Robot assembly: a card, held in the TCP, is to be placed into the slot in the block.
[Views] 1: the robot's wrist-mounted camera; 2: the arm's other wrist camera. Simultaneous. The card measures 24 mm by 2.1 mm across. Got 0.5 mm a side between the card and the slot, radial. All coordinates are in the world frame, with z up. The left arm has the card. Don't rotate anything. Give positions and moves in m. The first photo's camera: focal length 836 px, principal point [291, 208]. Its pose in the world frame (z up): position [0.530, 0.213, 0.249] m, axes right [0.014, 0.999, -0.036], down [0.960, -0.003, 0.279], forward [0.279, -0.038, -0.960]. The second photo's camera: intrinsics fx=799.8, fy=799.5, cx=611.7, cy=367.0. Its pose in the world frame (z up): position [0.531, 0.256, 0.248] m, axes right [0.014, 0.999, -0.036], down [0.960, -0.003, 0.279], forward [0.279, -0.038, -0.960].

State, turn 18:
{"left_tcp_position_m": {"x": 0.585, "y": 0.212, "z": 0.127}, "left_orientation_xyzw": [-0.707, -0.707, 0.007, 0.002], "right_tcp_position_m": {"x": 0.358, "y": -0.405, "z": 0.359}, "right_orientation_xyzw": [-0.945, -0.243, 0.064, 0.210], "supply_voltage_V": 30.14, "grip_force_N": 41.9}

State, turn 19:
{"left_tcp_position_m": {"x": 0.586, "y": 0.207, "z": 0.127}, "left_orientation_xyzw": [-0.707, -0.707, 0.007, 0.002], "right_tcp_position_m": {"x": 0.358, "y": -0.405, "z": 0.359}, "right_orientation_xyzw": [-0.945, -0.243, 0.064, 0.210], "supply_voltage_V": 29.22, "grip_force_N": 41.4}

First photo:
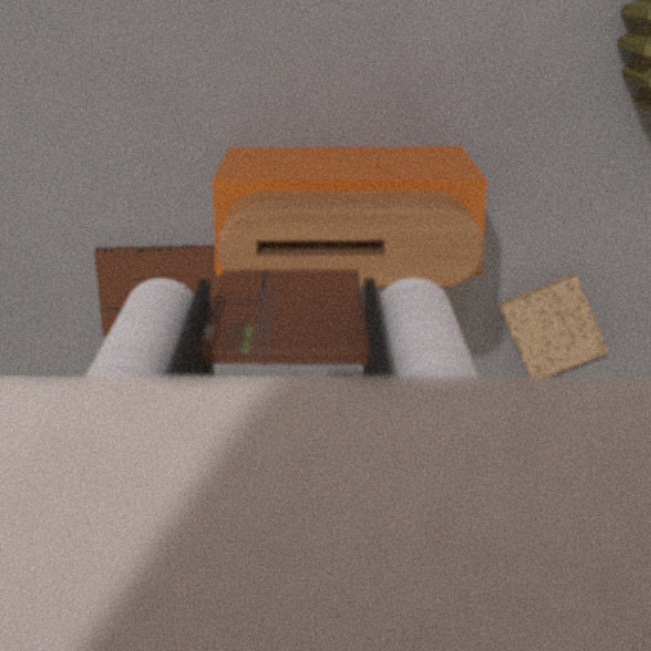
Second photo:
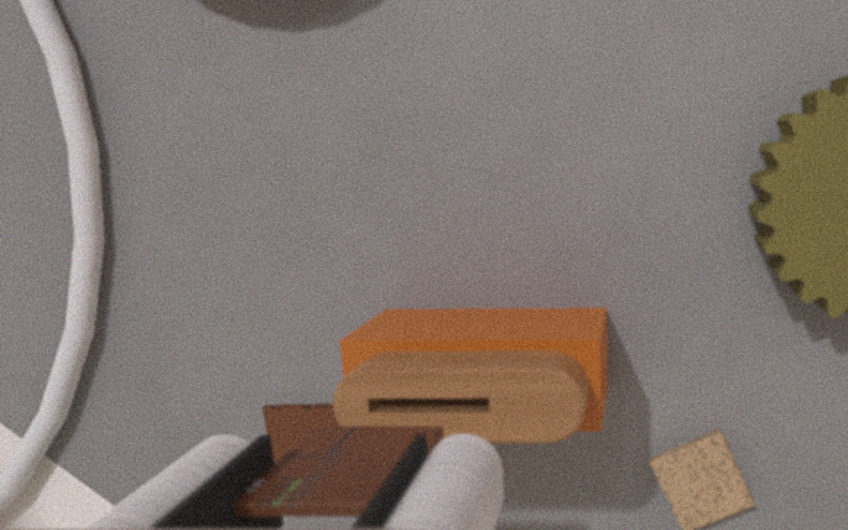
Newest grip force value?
41.4 N
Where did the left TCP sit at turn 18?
{"x": 0.585, "y": 0.212, "z": 0.127}
